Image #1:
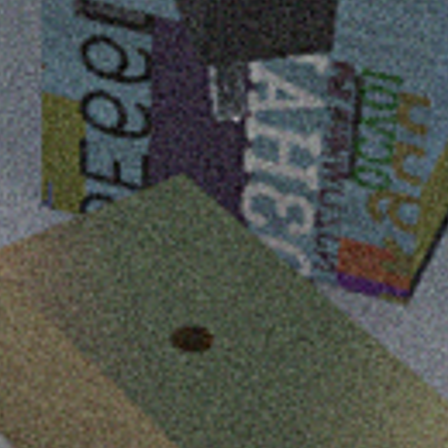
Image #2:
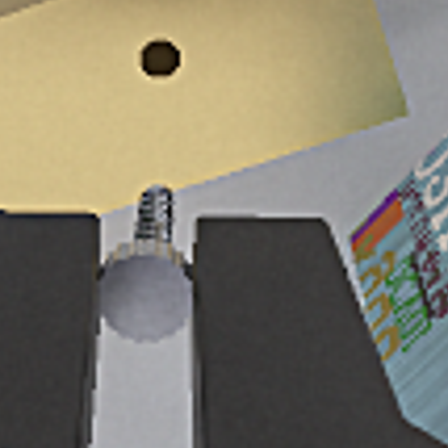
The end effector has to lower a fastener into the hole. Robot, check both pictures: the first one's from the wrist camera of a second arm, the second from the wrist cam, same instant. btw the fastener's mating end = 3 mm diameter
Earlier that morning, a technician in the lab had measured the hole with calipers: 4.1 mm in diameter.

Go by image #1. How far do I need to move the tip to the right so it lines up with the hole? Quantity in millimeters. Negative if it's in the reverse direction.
-2.3

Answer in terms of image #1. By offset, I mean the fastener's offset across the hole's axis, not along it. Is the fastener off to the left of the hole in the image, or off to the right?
It's off to the right.

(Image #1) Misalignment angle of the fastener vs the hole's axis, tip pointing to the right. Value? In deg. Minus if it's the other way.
5

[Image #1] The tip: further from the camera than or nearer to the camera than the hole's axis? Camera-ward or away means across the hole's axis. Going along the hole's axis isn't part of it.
further

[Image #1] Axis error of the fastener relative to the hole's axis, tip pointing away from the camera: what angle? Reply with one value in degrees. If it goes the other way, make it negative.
4
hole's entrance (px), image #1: [192, 339]
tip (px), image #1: [229, 111]
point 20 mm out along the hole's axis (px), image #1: [200, 167]
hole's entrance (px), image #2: [159, 59]
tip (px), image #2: [157, 200]
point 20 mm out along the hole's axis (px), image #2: [159, 145]
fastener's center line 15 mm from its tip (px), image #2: [147, 275]
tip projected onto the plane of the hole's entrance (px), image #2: [159, 81]
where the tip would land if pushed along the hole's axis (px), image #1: [217, 335]

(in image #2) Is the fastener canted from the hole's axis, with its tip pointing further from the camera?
yes

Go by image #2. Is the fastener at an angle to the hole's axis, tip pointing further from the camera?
yes
